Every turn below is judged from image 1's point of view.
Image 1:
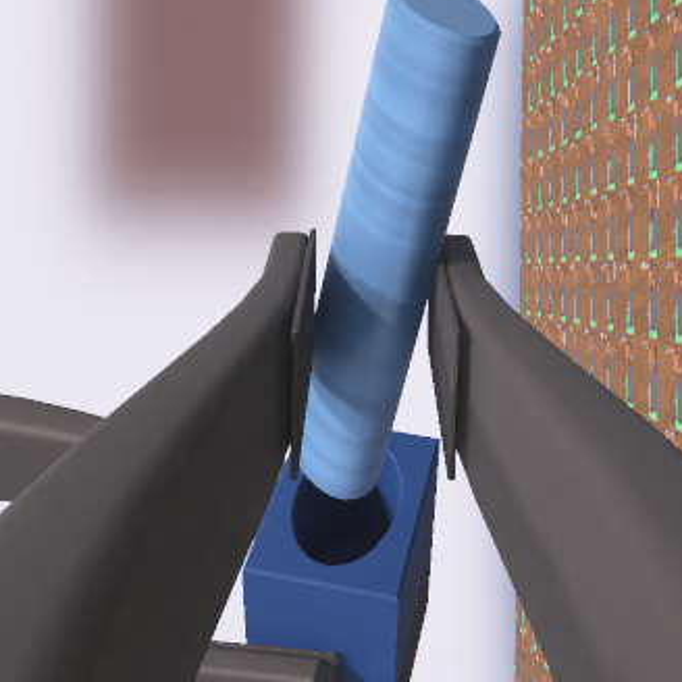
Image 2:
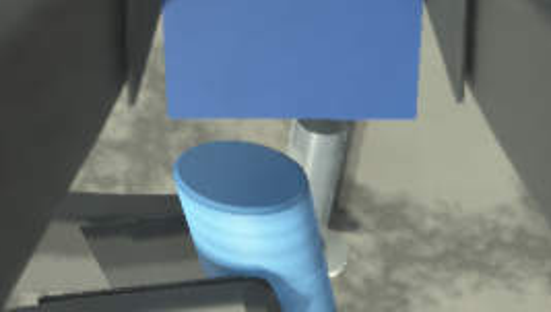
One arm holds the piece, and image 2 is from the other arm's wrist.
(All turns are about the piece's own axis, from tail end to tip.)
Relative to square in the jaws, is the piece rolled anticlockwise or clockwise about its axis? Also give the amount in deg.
anticlockwise, 11°
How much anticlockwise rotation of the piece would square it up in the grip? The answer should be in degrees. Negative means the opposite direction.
-11
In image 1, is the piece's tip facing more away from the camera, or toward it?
away
